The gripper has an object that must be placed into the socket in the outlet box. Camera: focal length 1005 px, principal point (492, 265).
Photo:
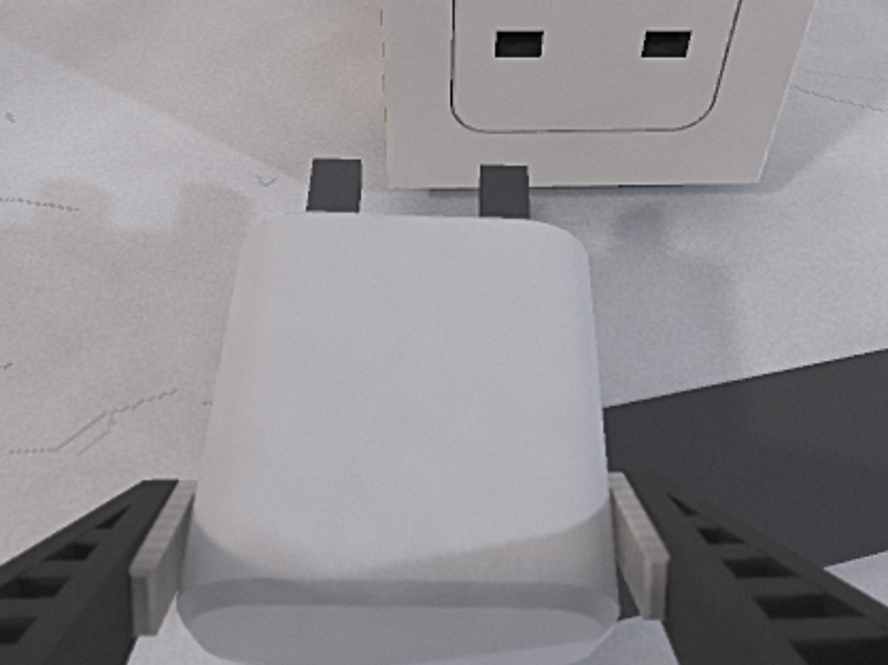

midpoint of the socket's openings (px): (593, 44)
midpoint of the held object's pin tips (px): (421, 169)
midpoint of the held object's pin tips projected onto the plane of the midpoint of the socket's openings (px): (416, 73)
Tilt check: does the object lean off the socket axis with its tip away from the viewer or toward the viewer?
toward
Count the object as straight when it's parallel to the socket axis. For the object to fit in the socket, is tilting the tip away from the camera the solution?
Yes
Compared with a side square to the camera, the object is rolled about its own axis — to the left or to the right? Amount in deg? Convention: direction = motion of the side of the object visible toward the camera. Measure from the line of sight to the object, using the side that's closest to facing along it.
left, 1°
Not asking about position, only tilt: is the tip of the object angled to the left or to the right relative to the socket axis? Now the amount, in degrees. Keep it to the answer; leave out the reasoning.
right, 5°
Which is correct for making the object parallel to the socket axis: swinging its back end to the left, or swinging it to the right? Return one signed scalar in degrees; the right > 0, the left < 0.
5
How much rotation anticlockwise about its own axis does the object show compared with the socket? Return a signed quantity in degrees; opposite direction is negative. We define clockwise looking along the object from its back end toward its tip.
-1
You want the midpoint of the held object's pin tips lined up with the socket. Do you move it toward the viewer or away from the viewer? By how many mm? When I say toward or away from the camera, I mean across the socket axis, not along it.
toward, 0.2 mm
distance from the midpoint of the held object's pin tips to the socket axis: 26.4 mm
